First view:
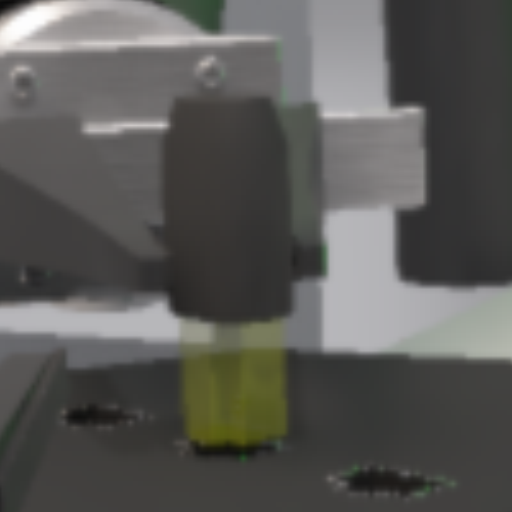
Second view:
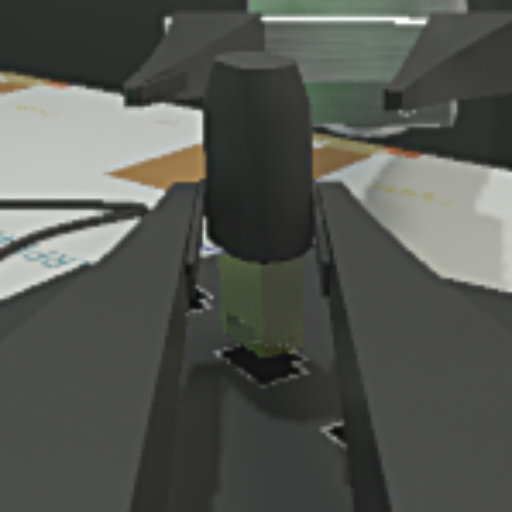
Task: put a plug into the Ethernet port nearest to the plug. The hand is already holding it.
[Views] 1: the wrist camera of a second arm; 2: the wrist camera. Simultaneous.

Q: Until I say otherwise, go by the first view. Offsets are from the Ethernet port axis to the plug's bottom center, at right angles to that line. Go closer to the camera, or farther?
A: Farther.
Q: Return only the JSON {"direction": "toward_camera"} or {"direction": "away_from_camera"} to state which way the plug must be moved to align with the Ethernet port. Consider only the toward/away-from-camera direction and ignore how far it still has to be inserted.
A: {"direction": "away_from_camera"}
